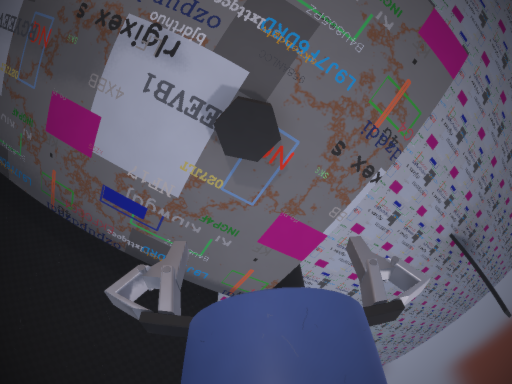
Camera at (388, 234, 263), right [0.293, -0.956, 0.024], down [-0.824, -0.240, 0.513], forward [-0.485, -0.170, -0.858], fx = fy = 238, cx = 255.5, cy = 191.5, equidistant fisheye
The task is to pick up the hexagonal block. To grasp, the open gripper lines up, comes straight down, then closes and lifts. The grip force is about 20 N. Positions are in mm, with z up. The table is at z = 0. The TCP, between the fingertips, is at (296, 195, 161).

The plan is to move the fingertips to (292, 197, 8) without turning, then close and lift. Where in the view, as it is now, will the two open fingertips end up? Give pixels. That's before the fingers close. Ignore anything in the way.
(215, 156) and (299, 154)

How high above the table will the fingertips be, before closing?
8 mm

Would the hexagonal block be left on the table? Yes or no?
Yes
